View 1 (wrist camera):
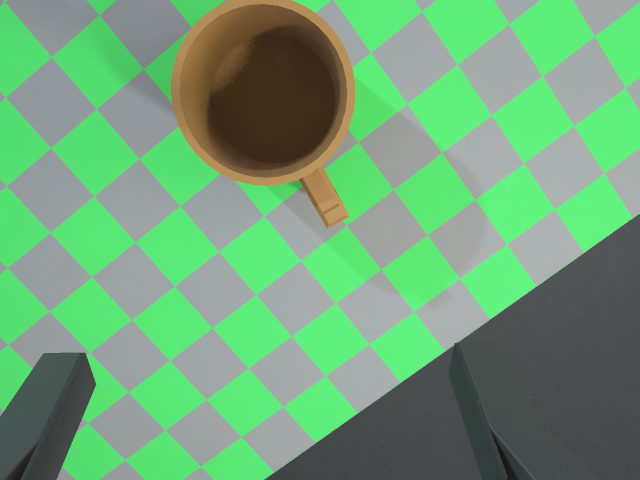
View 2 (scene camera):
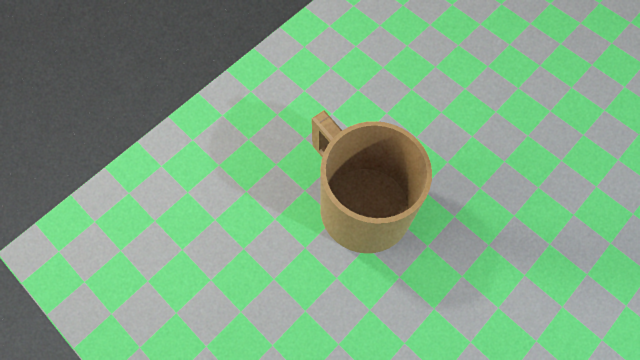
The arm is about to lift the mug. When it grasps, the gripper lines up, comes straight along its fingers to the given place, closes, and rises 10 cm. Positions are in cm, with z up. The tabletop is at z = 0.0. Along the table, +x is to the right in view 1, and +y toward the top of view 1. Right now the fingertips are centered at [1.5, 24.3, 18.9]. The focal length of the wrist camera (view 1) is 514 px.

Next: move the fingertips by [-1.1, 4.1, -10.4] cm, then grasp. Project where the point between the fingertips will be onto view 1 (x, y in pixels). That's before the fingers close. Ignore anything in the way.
[259, 157]

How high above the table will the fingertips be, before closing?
8.5 cm

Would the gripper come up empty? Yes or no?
Yes
